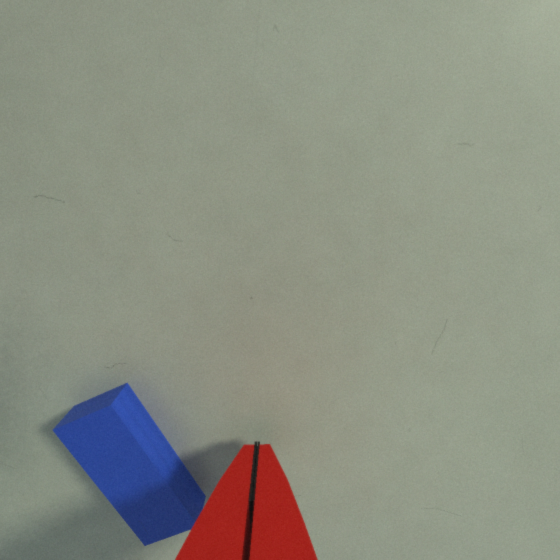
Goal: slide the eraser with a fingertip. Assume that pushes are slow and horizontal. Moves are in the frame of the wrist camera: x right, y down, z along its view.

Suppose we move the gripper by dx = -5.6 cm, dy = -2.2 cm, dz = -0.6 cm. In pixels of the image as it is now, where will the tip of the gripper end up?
(66, 397)

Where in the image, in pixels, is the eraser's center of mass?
(136, 466)

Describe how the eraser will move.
It slides, and turns counterclockwise by about 30° (seen from above).
